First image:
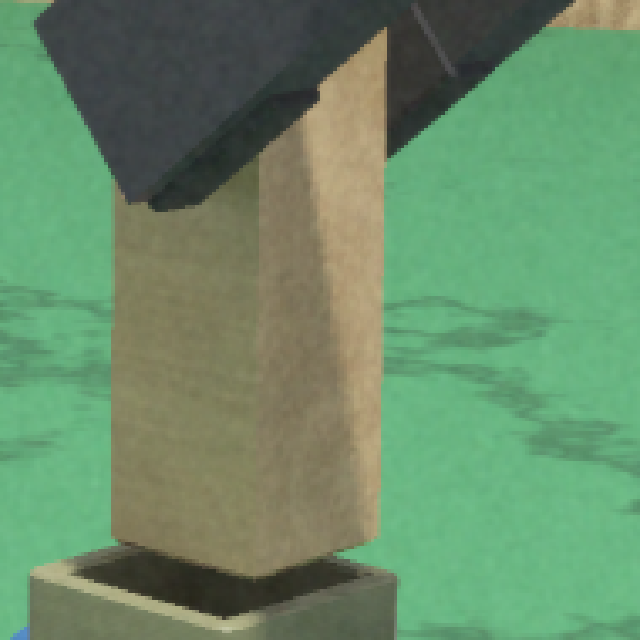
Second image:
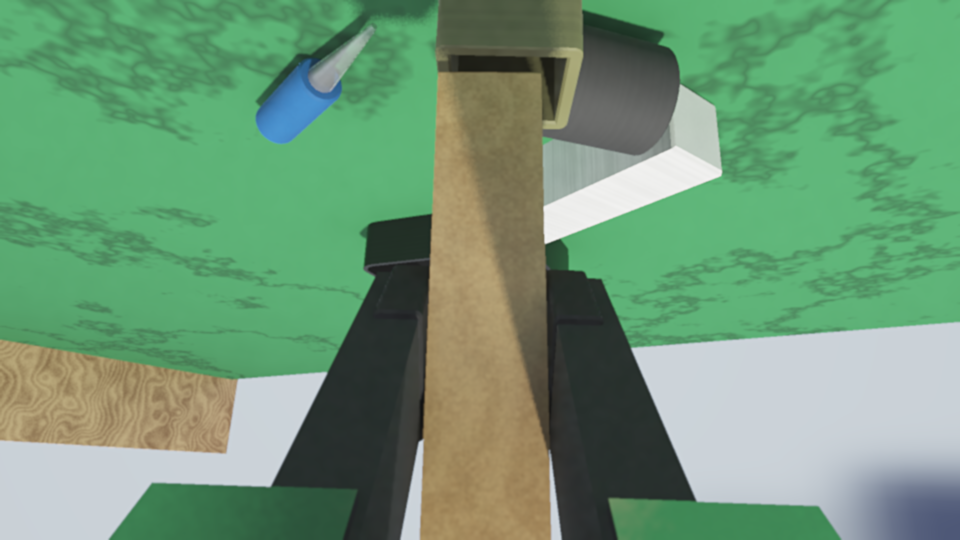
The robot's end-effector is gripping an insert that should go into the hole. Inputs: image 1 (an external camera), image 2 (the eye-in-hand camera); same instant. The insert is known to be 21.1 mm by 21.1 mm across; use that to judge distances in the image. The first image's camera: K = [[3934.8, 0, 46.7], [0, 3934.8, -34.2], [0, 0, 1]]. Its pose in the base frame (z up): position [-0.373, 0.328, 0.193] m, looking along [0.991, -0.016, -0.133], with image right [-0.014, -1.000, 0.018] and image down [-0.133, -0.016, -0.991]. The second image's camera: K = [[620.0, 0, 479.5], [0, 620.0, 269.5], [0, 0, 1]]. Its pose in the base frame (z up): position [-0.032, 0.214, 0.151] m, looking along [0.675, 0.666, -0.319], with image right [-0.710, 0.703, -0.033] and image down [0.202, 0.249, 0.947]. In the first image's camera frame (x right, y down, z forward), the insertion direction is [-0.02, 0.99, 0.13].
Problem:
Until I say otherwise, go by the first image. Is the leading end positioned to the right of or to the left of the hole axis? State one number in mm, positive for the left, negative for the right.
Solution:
-3
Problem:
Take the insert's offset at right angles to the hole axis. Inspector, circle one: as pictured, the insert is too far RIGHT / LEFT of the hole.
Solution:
Right
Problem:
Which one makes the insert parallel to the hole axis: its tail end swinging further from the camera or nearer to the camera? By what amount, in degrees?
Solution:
Further, 1°
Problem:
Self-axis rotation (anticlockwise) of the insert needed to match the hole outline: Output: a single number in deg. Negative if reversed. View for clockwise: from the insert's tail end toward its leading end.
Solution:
0
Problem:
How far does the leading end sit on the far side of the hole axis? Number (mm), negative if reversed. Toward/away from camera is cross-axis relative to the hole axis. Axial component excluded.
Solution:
2
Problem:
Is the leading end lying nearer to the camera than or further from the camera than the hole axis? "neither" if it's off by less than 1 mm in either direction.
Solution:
Further
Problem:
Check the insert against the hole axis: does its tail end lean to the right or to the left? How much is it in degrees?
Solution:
Left, 1°
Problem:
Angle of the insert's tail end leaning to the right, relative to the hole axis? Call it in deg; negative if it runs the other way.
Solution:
-1
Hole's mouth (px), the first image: (214, 571)
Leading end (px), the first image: (245, 543)
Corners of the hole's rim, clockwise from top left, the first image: (60, 570), (204, 529), (367, 573), (224, 617)
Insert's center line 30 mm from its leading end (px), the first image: (247, 279)
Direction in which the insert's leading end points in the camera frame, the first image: [0.00, 0.99, 0.15]
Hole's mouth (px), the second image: (506, 92)
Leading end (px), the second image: (489, 99)
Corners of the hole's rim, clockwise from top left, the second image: (450, 56), (567, 59), (554, 123), (455, 120)
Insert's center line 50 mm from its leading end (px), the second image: (487, 319)
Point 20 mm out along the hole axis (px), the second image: (504, 172)
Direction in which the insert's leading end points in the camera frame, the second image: [0.01, -0.95, 0.32]
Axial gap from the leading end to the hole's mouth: 3 mm
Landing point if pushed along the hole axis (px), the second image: (489, 89)
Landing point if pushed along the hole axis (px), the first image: (244, 567)
